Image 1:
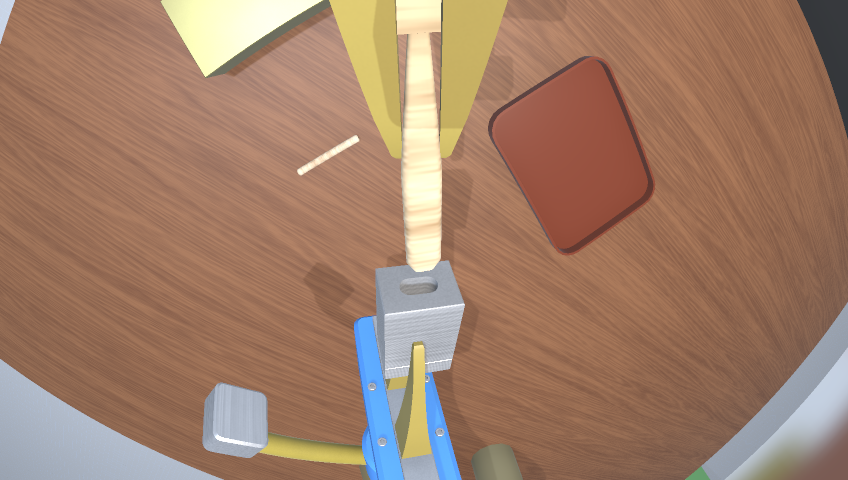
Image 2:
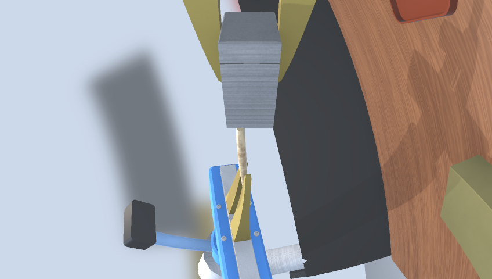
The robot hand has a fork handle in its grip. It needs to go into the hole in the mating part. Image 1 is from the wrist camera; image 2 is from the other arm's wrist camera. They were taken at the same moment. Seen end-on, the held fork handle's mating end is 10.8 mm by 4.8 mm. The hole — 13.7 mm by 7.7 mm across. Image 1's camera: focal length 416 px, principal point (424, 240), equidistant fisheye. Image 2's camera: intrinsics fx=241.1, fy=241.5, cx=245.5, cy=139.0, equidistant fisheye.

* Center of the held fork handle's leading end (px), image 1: (423, 267)
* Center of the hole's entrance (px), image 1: (418, 285)
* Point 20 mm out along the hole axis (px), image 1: (422, 243)
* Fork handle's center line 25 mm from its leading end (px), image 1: (422, 204)
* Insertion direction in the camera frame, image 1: [-0.07, 0.73, 0.68]
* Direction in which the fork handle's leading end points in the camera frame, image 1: [0.02, 0.74, 0.67]
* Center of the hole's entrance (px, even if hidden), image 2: (249, 107)
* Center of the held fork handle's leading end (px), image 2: (240, 127)
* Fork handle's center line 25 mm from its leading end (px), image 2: (242, 155)
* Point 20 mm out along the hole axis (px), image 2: (249, 132)
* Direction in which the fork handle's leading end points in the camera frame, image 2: [-0.04, -0.67, -0.74]
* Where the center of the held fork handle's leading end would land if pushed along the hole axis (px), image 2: (239, 107)
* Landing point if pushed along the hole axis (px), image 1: (420, 297)
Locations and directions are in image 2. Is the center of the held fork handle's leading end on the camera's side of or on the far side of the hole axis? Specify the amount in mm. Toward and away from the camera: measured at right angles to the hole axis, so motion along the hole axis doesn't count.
0.2 mm to the camera's side
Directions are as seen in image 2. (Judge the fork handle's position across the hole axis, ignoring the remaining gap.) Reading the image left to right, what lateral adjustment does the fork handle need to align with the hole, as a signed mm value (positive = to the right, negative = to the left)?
+5.4 mm
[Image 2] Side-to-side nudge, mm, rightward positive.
5.4 mm
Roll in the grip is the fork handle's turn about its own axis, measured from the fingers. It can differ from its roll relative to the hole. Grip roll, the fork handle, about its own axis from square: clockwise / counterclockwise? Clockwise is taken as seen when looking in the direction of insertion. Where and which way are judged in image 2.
Counterclockwise
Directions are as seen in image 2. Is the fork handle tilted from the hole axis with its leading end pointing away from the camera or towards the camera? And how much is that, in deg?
5° away
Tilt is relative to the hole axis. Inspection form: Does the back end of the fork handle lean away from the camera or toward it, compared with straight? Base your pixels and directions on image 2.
The back end leans 5° toward the camera.
